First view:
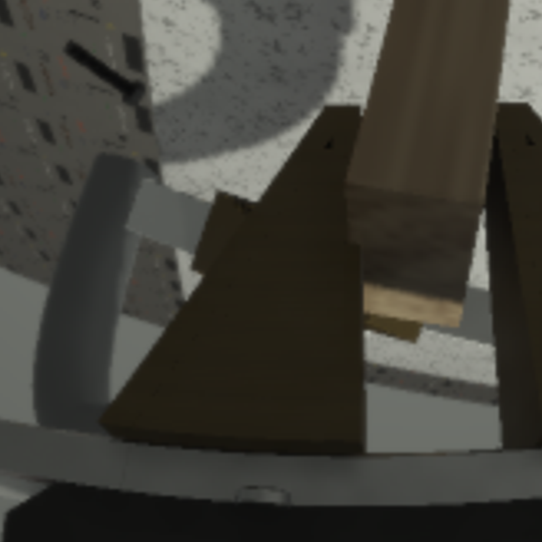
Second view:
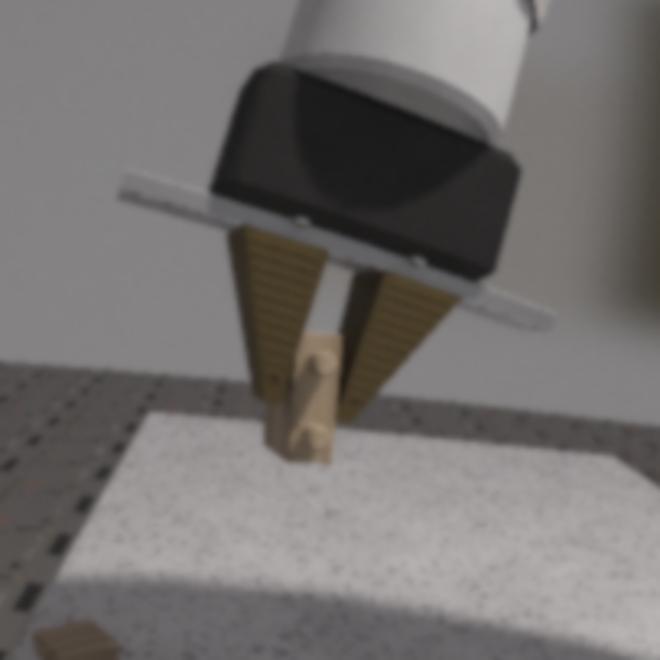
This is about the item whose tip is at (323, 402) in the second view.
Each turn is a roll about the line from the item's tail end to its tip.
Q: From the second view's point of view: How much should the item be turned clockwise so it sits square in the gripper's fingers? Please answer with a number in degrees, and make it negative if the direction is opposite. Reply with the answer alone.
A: 12
